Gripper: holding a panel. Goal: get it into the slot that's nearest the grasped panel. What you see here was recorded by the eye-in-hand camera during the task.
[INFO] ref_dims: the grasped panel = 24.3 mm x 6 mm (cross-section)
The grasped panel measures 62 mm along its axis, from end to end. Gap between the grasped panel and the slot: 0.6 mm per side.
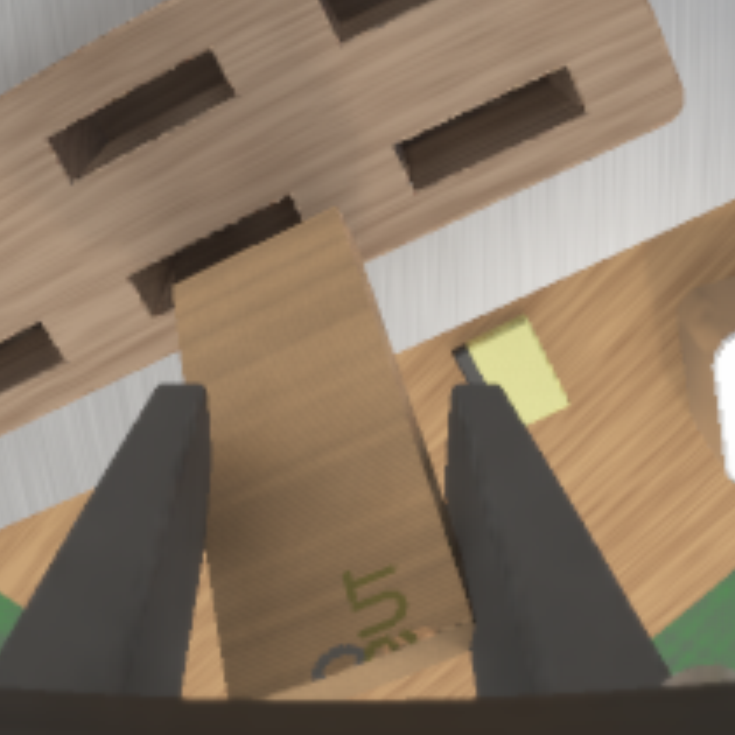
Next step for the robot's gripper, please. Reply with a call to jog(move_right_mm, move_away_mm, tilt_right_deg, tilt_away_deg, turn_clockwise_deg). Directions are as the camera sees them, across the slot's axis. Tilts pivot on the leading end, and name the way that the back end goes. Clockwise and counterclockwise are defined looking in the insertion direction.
jog(-5.8, 2.6, -15, -16, 0)
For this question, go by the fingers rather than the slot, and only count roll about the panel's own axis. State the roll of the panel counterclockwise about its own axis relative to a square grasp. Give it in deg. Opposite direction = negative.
25
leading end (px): (262, 260)
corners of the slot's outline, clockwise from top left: (127, 276), (289, 195), (313, 240), (152, 318)
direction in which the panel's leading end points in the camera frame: [-0.19, -0.67, 0.72]
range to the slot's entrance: 13.8 cm
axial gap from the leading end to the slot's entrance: 0.38 cm
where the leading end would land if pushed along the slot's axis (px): (264, 251)
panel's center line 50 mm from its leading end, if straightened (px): (228, 455)
